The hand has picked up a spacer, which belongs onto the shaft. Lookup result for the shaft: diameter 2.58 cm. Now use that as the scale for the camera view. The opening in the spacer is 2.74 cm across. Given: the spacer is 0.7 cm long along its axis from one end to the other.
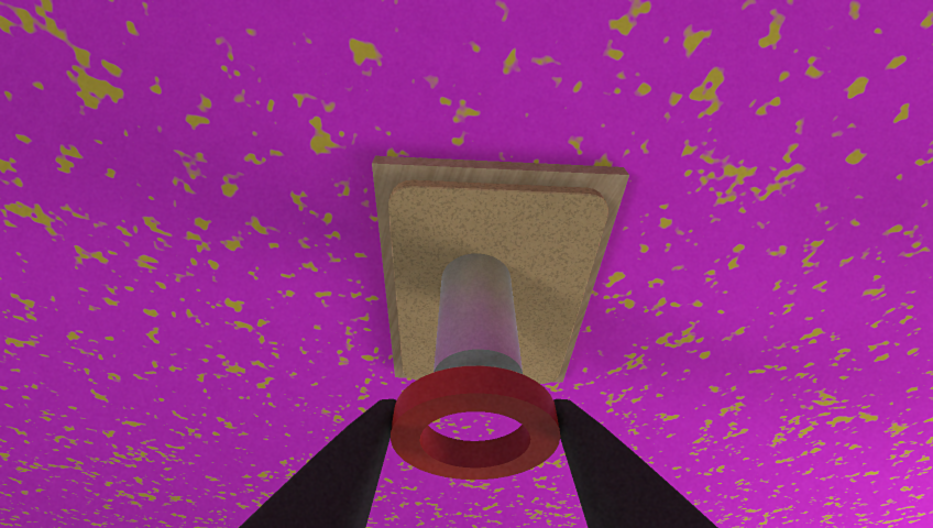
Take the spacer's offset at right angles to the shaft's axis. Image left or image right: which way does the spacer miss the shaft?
Image left
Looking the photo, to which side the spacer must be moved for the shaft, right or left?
Right
